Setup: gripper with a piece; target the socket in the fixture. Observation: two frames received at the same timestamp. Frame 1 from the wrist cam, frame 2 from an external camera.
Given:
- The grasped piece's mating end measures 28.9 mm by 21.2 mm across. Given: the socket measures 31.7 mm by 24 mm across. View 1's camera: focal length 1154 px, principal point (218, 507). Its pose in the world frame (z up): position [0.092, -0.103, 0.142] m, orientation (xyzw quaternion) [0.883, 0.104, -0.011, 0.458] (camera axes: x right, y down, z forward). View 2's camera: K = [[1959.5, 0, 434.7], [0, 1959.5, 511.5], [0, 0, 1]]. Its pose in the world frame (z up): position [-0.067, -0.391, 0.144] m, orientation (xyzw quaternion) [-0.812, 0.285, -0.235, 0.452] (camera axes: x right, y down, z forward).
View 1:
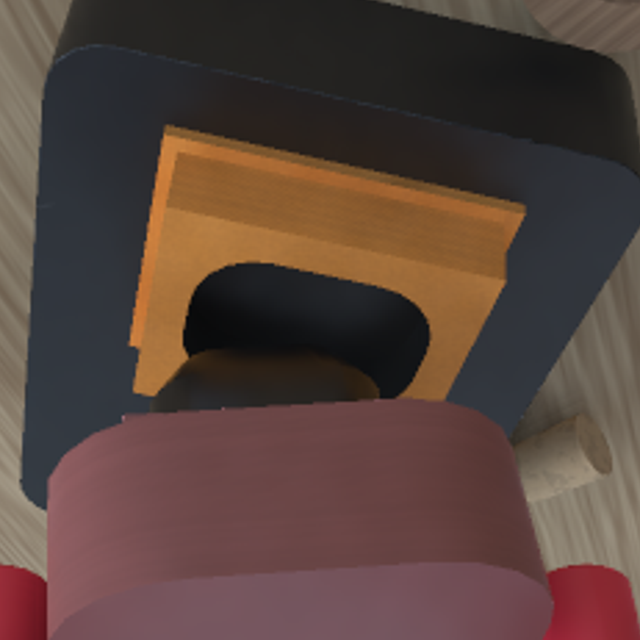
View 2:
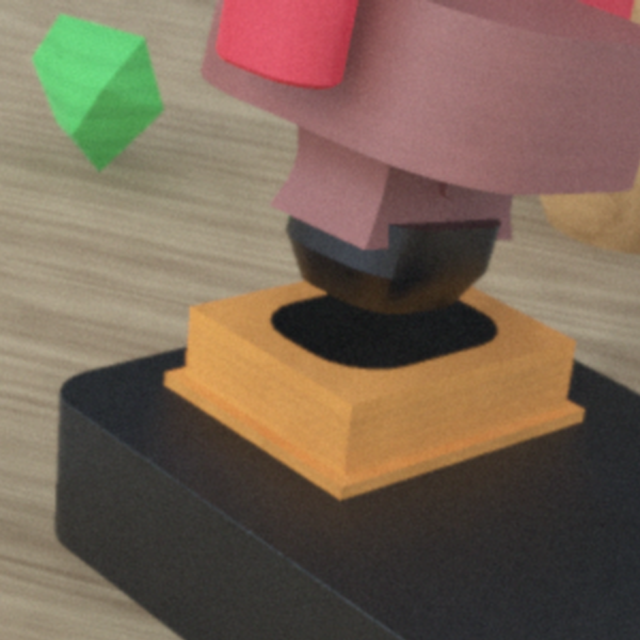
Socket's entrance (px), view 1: (304, 341)
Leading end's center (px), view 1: (258, 386)
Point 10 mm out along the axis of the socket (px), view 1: (298, 398)
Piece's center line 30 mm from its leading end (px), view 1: (283, 589)
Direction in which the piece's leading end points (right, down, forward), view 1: [-0.08, -0.84, 0.54]
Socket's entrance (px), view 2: (385, 323)
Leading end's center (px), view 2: (377, 289)
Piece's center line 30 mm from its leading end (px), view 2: (437, 73)
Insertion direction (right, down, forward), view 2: [-0.12, 0.87, 0.48]
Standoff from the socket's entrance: 0.0072 m
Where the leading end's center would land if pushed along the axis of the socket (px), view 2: (371, 337)
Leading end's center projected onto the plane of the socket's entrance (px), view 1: (263, 346)
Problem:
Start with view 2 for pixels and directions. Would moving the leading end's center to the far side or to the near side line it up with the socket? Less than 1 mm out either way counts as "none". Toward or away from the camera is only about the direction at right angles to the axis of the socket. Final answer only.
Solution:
Far side
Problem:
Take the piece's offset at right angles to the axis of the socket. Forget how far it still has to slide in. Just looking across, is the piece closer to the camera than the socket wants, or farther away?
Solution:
closer
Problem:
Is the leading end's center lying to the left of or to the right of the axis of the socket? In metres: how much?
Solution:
Left, 0.0017 m
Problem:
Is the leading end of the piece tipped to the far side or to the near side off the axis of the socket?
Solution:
Near side
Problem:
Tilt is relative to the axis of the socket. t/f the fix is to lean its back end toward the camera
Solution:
true
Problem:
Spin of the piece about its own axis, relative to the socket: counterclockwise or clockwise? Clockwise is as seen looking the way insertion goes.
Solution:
Counterclockwise
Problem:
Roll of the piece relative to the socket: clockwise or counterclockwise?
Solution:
Counterclockwise
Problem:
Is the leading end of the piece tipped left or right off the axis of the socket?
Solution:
Left
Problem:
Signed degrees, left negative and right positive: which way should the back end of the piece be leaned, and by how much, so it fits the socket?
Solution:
-9°
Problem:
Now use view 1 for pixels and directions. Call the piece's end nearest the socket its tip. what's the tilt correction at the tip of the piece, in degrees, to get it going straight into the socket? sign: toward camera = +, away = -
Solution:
-2°
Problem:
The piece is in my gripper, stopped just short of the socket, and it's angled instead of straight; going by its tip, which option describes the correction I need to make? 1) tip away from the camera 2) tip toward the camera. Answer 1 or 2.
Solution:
1
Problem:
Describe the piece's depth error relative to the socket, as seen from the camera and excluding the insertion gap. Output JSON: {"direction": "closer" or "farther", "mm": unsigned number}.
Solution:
{"direction": "farther", "mm": 1.8}
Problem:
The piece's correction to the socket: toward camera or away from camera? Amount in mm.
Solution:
Toward camera, 1.8 mm.
